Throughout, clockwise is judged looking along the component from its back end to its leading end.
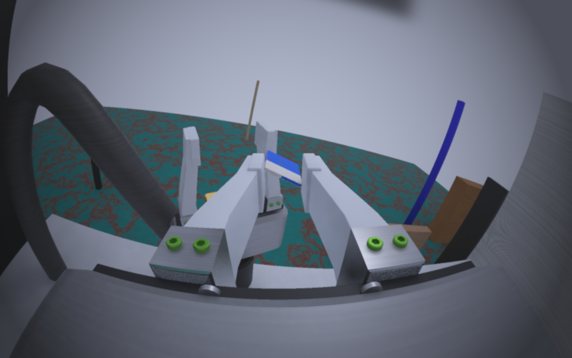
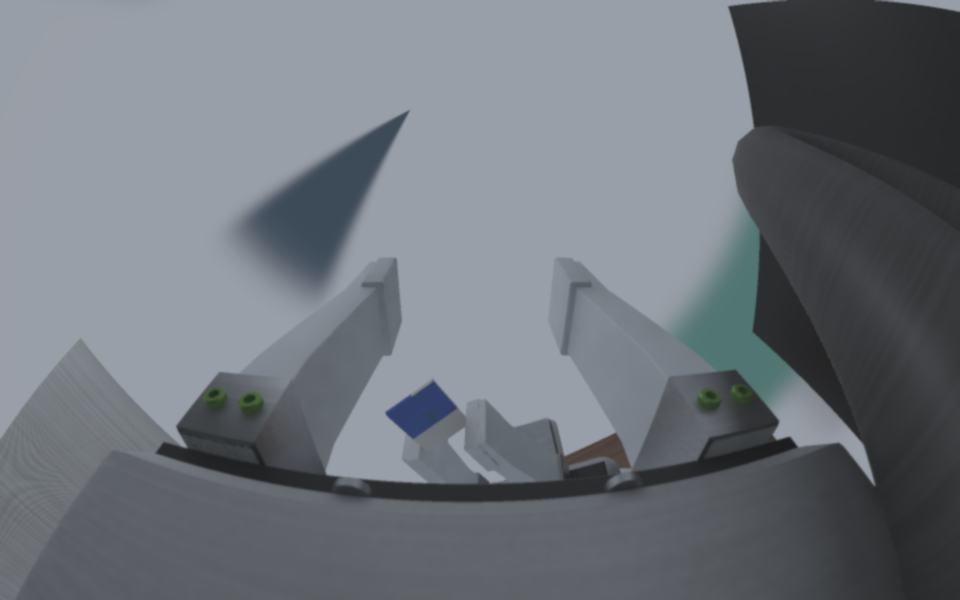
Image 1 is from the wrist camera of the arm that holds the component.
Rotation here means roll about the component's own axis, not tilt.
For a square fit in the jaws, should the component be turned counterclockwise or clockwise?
Counterclockwise
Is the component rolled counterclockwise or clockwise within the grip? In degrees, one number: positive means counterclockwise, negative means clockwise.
-27
